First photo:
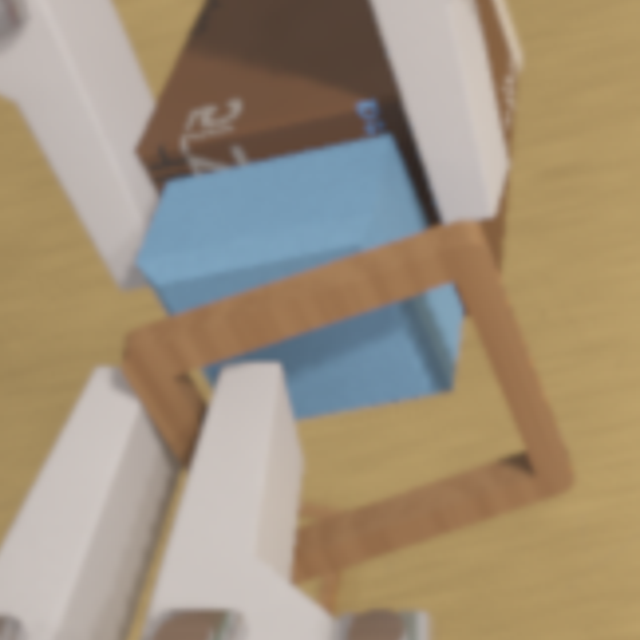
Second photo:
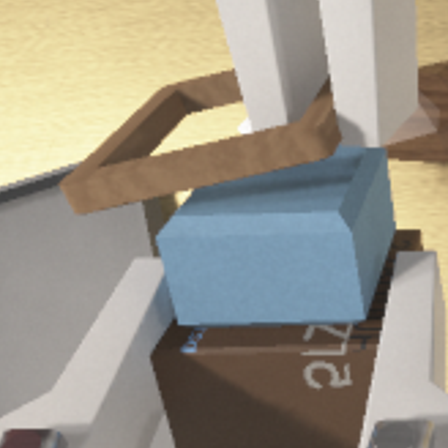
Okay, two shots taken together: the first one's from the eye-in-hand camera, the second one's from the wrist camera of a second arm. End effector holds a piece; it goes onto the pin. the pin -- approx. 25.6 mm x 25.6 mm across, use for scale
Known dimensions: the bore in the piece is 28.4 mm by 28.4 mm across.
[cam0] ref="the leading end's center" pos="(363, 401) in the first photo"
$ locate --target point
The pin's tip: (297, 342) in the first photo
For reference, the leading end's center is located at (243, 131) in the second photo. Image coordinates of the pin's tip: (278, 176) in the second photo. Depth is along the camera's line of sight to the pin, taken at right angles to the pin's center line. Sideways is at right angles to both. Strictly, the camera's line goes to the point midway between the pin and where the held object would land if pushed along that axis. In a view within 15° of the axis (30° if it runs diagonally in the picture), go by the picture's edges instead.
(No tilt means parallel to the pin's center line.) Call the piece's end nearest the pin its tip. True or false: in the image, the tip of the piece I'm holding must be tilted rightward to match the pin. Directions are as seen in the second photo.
False

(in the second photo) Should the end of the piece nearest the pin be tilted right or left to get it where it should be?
left

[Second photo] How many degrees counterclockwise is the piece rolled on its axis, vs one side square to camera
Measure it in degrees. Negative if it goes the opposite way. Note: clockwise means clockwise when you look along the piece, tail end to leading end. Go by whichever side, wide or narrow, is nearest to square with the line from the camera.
-25.1

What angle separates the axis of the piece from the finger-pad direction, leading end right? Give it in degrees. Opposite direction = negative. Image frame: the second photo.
11.7

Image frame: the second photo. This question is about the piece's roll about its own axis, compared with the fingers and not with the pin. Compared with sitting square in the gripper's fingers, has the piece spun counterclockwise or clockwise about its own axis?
Counterclockwise

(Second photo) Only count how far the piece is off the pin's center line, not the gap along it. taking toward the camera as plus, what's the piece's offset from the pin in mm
-7.4 mm

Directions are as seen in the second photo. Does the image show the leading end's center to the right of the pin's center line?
No

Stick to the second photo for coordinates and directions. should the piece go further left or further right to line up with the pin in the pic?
further right
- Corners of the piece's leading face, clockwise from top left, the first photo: (117, 331), (475, 212), (571, 460), (266, 564)
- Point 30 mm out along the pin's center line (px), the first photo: (240, 572)
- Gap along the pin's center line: 4.7 mm
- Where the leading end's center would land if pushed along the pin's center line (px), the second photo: (249, 160)
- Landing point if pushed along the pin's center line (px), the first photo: (369, 370)

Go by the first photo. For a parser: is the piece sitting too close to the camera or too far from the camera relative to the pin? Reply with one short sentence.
It is too far from the camera.

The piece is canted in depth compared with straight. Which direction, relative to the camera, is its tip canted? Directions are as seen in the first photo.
Away from the camera

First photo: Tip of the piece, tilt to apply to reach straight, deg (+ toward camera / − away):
6.1°
